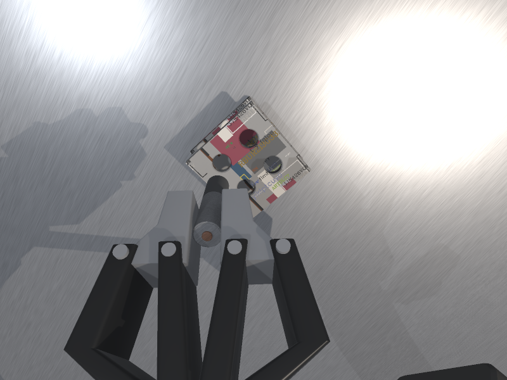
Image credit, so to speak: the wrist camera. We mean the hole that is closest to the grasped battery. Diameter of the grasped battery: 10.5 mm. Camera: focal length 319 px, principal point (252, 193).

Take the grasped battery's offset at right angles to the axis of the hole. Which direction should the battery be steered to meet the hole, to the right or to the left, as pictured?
It should be steered to the right.

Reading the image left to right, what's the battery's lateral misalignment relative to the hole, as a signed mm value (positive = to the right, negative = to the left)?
-1.0 mm

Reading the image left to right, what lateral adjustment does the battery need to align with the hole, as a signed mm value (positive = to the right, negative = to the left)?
+1.0 mm

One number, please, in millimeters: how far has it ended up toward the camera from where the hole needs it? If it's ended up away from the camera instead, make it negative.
+7.0 mm

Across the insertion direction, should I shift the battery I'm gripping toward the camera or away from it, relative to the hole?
I should shift it away from the camera.

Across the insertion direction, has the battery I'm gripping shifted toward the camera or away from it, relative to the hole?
It has shifted toward the camera.

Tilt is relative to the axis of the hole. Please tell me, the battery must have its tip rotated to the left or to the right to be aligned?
To the left.

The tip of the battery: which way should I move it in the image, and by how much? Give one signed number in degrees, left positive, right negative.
3°

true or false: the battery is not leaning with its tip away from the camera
true
